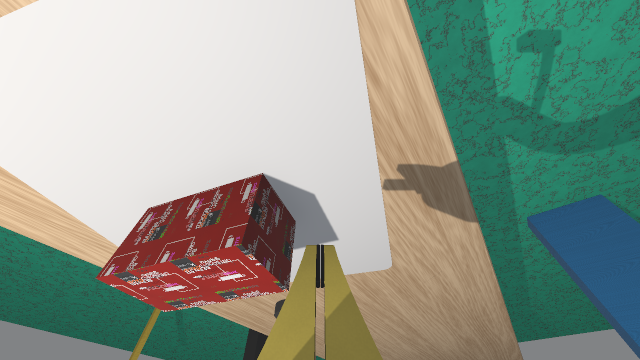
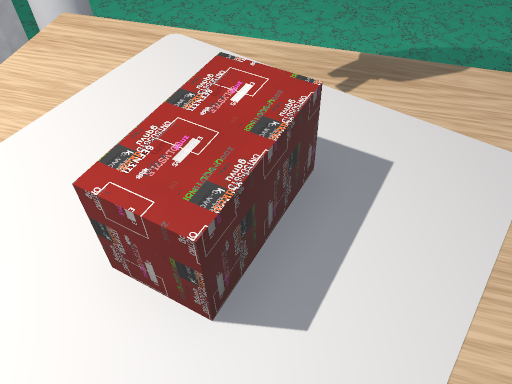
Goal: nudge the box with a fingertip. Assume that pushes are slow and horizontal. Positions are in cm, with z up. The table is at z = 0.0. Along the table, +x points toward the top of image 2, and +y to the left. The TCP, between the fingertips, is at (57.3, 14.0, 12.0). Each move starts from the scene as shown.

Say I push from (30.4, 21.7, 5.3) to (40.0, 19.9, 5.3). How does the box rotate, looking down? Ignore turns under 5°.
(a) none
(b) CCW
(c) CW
c

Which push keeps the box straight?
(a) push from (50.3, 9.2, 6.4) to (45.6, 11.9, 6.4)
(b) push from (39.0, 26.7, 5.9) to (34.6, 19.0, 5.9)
(a)

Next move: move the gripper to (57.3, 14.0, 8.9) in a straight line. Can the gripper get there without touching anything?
Yes

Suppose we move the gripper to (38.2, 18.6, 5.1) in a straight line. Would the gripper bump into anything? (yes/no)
yes
